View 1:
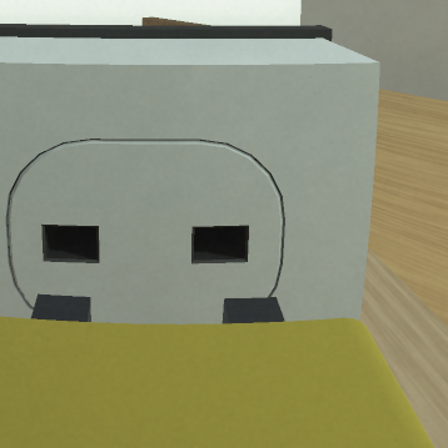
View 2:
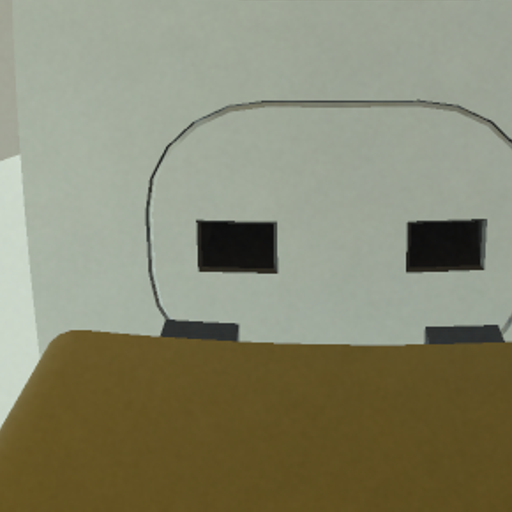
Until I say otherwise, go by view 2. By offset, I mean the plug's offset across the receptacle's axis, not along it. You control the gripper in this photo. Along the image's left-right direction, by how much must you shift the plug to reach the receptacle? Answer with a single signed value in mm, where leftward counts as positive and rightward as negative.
-1.5 mm
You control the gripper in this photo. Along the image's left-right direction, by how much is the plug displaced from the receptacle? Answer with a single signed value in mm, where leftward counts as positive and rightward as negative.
+1.5 mm
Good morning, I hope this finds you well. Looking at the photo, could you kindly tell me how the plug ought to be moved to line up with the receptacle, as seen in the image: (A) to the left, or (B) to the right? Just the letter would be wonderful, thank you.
B
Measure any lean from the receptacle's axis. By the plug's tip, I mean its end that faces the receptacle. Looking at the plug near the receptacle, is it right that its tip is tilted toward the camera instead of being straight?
No
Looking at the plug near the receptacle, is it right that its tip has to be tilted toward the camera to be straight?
Yes
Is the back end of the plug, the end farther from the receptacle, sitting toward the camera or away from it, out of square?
Toward the camera
